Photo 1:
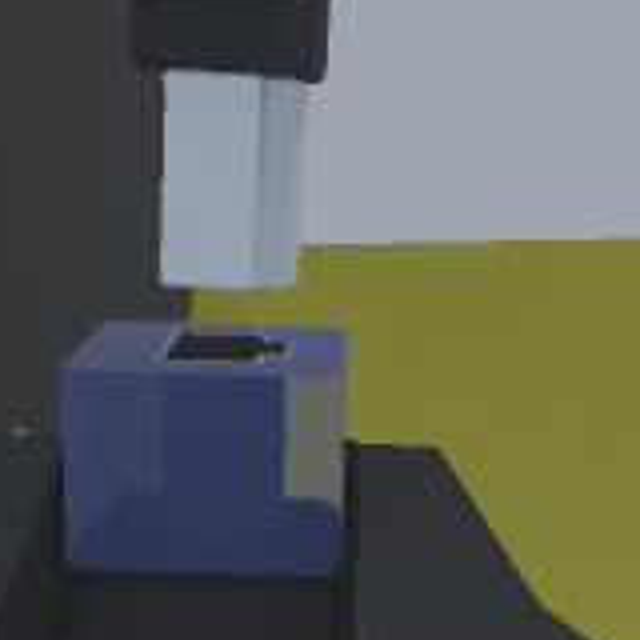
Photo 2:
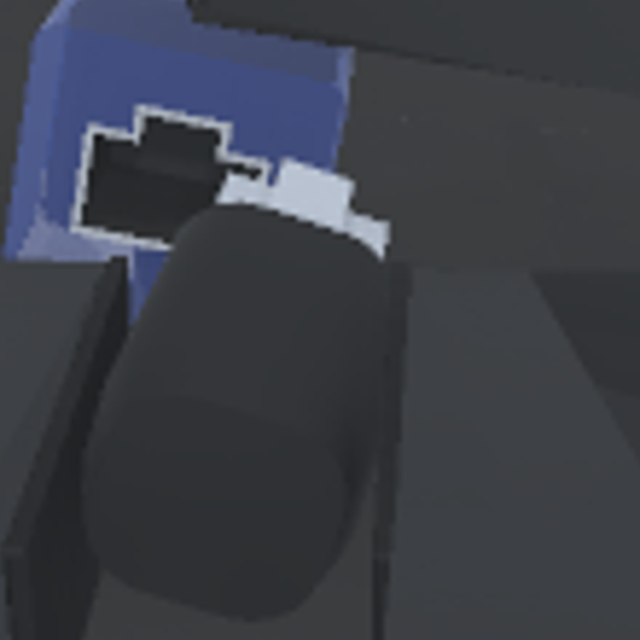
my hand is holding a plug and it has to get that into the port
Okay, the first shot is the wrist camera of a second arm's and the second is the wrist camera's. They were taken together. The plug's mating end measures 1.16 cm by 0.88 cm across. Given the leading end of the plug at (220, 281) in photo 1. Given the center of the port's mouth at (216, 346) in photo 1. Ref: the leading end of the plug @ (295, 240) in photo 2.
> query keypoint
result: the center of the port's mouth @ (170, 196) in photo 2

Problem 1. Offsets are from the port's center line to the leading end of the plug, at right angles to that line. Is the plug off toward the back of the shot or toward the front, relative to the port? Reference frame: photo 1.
Toward the front
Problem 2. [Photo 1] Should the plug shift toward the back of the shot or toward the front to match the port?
Toward the back
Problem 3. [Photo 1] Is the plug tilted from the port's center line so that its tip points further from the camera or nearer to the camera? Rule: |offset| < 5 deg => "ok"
ok
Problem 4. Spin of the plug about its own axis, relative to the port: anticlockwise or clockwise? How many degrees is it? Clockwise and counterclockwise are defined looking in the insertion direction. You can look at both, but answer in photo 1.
Clockwise, 6 deg
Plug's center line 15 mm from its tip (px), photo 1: (229, 76)
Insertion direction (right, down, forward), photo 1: [-0.03, 0.96, 0.28]
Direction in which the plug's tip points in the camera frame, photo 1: [-0.06, 0.97, 0.24]
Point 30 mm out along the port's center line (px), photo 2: (111, 362)
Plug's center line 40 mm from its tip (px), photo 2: (224, 482)
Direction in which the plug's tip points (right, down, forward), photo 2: [0.01, -0.36, 0.93]
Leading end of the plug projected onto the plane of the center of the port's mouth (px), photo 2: (301, 207)
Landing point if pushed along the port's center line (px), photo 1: (220, 370)
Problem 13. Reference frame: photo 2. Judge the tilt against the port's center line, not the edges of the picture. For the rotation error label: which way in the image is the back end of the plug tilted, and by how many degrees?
Left, 2°
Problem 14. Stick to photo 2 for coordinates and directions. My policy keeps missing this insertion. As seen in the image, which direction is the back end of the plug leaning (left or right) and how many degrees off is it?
Left, 2 degrees
